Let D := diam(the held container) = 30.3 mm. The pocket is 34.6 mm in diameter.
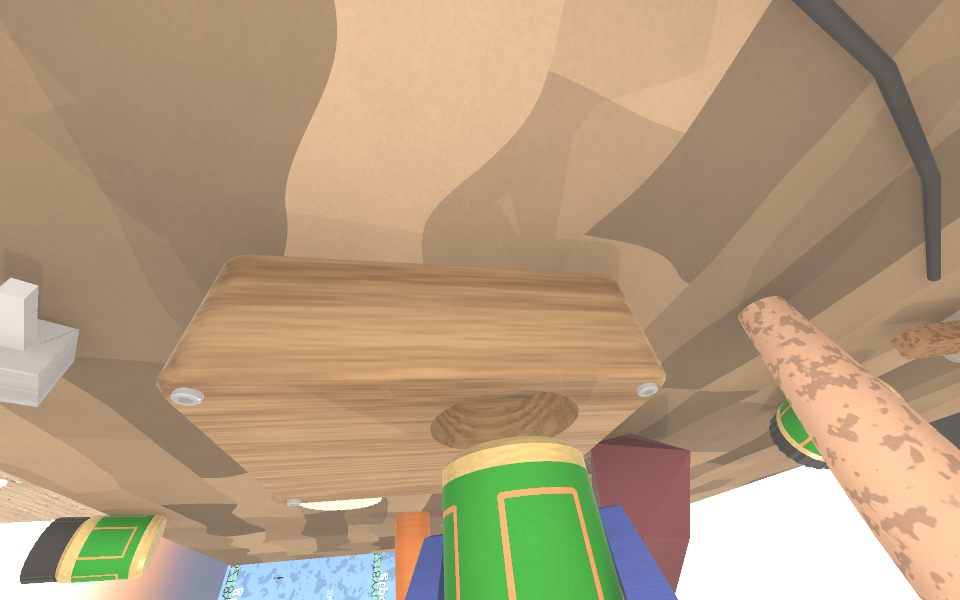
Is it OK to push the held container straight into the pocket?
Yes. It's lined up and straight, so guide it straight in.

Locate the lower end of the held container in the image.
[511, 458]

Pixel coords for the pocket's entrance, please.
[504, 425]

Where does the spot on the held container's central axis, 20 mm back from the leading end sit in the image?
[528, 574]

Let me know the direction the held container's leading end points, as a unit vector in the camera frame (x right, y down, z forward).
[-0.09, -0.75, 0.66]

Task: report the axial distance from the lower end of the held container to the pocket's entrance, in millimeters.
7.4 mm

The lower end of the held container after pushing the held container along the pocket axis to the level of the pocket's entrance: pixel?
[505, 425]

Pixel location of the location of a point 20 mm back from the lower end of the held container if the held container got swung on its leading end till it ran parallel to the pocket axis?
[529, 574]
